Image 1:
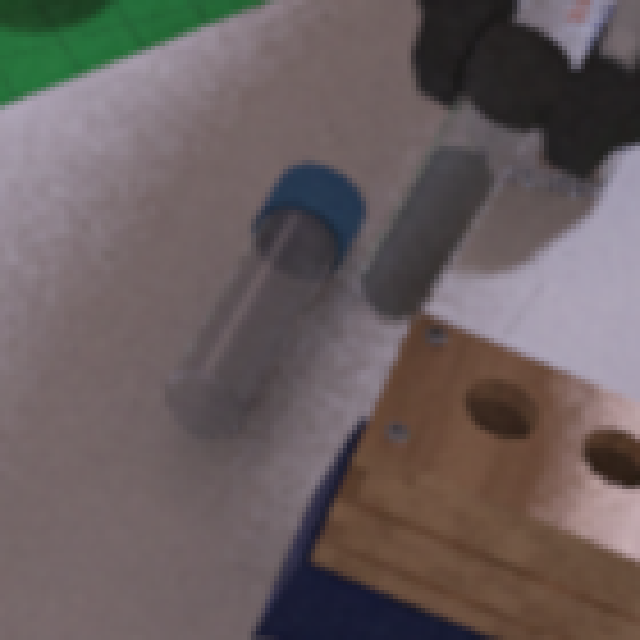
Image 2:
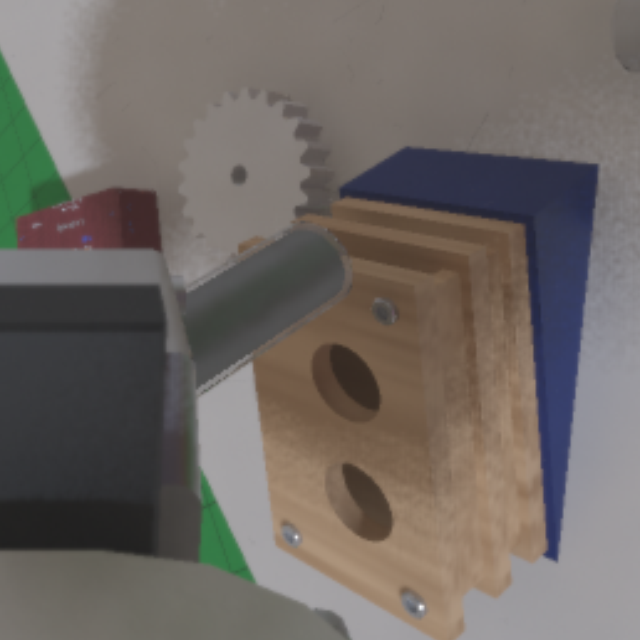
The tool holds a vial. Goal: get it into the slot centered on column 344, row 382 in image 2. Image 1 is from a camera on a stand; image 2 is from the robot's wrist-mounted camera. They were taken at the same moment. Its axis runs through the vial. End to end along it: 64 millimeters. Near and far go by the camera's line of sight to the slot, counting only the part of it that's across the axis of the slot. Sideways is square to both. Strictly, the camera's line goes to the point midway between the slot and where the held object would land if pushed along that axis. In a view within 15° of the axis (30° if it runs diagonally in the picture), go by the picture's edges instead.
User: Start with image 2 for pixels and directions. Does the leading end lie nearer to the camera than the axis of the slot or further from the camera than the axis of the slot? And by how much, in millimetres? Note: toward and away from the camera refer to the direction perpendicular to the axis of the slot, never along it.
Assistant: 20.2 mm nearer
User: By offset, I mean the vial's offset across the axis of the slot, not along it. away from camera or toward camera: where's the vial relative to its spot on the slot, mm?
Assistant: toward camera, 20.2 mm
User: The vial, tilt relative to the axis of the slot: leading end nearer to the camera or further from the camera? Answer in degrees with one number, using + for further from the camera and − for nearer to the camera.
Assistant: -4
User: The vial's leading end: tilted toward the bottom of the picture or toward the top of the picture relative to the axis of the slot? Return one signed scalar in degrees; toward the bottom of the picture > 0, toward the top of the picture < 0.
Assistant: -4
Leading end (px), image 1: (387, 298)
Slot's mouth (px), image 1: (502, 409)
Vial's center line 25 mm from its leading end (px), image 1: (439, 210)
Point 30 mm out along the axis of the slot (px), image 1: (554, 297)
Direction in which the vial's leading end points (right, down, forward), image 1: [-0.38, 0.61, 0.70]
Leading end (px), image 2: (319, 259)
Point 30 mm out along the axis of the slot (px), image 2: (225, 456)
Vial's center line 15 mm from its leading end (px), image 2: (256, 299)
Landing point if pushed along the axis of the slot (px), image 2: (355, 242)
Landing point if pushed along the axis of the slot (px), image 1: (373, 332)
